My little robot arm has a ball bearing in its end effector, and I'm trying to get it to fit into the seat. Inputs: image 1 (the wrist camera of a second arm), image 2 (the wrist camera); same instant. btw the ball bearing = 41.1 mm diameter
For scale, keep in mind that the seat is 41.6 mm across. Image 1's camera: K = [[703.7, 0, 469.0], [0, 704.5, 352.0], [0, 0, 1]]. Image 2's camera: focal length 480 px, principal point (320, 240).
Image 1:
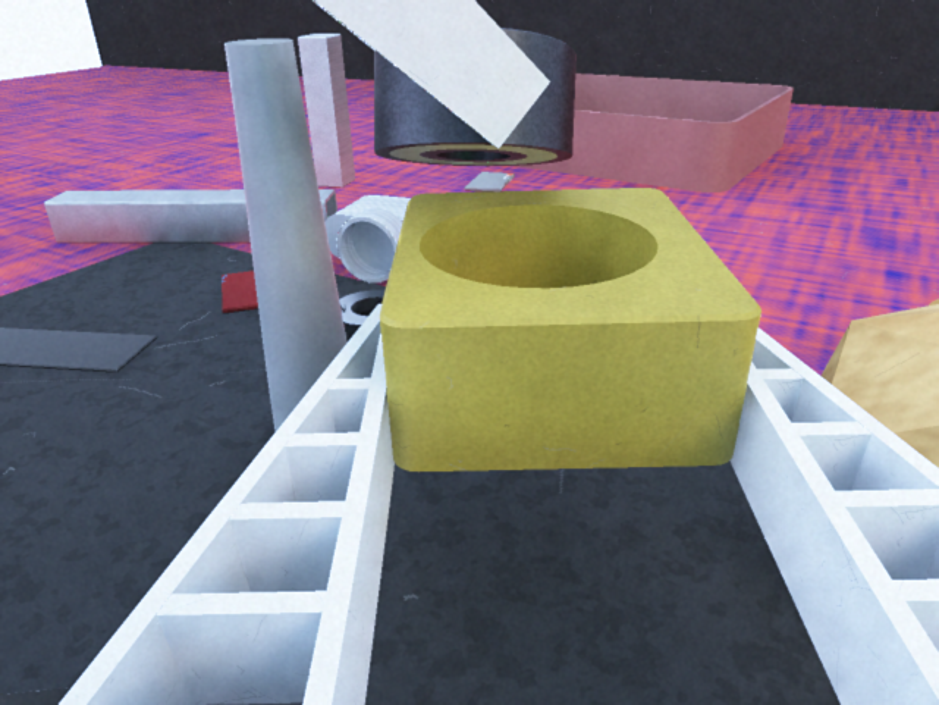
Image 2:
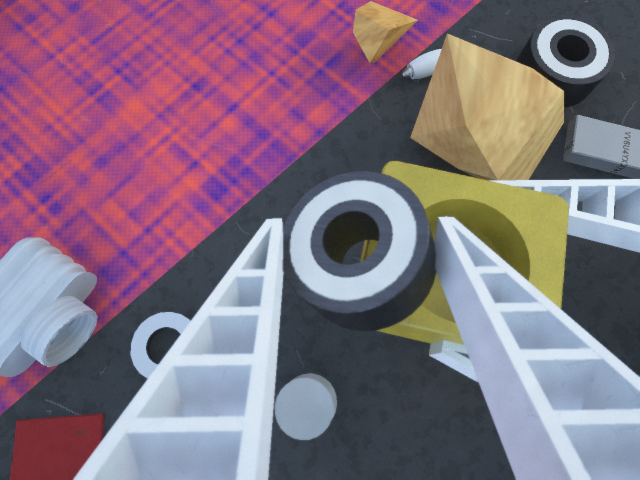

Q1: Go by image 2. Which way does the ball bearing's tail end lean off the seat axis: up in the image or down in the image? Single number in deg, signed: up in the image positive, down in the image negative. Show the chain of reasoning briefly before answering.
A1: Leading end at (367, 263)
10 mm back along its center line: (359, 251)
If it were straight, that would be at (371, 254)
The difference has a component of 4.0 px up in the image
At about 3.41 px/mm, that's 4.0 / 3.41 = 1.2 mm
Its tail end leans asin(1.2 / 10) = 7° that way, so its leading end points down in the image
Answer: 7
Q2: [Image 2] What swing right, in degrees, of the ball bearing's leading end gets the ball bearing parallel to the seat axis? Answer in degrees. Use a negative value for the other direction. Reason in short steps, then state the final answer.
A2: Leading end at (367, 263)
10 mm back along its center line: (359, 251)
If it were straight, that would be at (371, 254)
The difference has a component of 11.5 px left
At about 3.54 px/mm, that's 11.5 / 3.54 = 3.2 mm
Its tail end leans asin(3.2 / 10) = 19° that way, so its leading end points right
Answer: -19
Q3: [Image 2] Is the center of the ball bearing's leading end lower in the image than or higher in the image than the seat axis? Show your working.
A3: Leading end at (367, 263), seat at (465, 259)
Gap along the axis ≈ 7.8 mm
Pushed straight in, it lands at (364, 269)
Its miss has a component of 11.1 px down in the image
Scale that way ≈ 3.05 px/mm
Offset = 11.1 / 3.05 = 3.6 mm
Answer: Lower
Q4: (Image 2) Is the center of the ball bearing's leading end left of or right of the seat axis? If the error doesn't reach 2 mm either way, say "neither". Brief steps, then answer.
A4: Leading end at (367, 263), seat at (465, 259)
Gap along the axis ≈ 7.8 mm
Pushed straight in, it lands at (364, 269)
Its miss has a component of 101.0 px left
Scale that way ≈ 3.14 px/mm
Offset = 101.0 / 3.14 = 32.2 mm
Answer: Left
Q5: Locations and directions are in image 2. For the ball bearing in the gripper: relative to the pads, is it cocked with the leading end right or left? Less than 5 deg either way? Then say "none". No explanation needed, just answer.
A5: Right
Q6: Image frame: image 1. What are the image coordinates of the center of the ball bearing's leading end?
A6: (473, 155)
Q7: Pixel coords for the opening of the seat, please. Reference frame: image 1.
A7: (536, 240)
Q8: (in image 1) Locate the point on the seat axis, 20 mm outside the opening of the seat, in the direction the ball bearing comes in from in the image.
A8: (539, 123)
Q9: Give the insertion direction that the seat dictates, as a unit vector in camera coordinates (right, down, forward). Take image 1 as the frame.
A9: [0.03, 0.87, 0.48]
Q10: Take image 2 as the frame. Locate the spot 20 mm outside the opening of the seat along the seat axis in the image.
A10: (486, 240)
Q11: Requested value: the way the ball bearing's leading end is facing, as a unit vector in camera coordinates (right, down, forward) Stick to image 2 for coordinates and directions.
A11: [0.31, 0.40, 0.86]
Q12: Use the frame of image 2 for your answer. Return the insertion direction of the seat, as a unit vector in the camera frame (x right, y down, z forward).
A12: [-0.01, 0.30, 0.95]
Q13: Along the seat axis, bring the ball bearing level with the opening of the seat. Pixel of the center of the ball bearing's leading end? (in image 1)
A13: (474, 192)
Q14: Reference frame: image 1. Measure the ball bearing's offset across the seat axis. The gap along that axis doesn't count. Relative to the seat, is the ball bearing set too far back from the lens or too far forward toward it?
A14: Too far back from the lens, 30.0 mm.
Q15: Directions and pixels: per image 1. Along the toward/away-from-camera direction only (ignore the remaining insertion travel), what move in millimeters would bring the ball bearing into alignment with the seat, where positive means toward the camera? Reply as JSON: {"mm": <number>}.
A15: {"mm": 30.0}
